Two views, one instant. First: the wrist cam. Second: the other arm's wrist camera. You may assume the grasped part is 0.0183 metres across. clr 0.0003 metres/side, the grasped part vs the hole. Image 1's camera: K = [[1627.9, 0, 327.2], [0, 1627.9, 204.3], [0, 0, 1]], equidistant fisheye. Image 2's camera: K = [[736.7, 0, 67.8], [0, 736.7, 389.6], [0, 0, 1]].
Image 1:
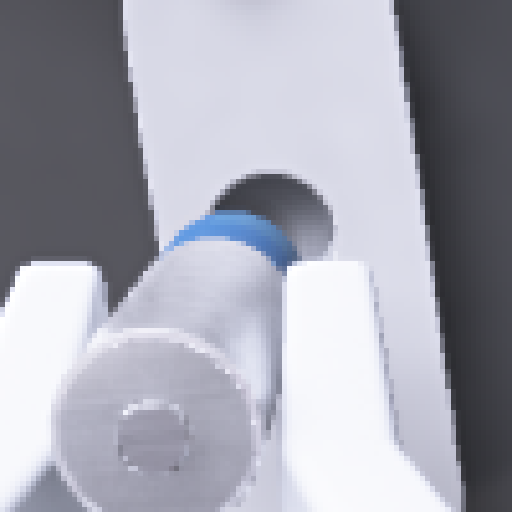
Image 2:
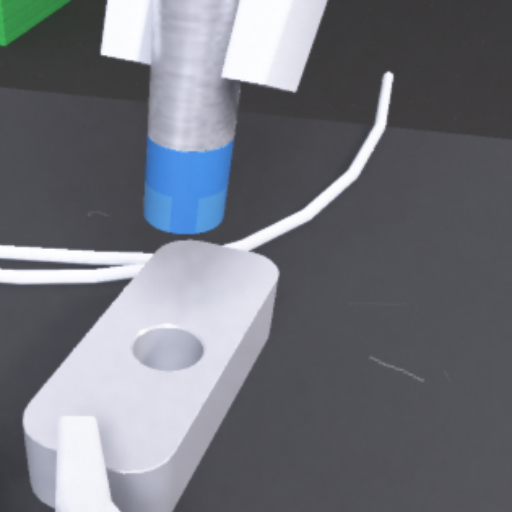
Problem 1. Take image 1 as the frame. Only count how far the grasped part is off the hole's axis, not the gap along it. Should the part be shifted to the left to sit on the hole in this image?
No
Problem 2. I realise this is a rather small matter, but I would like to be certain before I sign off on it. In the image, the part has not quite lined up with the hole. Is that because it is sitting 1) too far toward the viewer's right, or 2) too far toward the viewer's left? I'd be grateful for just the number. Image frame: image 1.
2
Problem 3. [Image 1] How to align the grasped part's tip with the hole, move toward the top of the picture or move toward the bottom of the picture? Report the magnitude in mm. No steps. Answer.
1 mm down
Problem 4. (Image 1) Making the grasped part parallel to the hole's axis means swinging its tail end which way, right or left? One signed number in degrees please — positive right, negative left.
2
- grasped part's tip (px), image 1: (232, 285)
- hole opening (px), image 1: (271, 238)
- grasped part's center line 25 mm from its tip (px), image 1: (209, 330)
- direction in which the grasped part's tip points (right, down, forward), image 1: [0.04, -0.14, 0.99]
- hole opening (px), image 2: (167, 346)
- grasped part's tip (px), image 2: (183, 214)
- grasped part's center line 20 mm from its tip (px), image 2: (190, 130)
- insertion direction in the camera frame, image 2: [0.05, 0.74, 0.67]
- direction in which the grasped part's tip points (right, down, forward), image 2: [0.03, 0.73, 0.68]
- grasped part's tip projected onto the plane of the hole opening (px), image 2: (175, 353)
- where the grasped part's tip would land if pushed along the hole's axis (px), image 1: (249, 230)
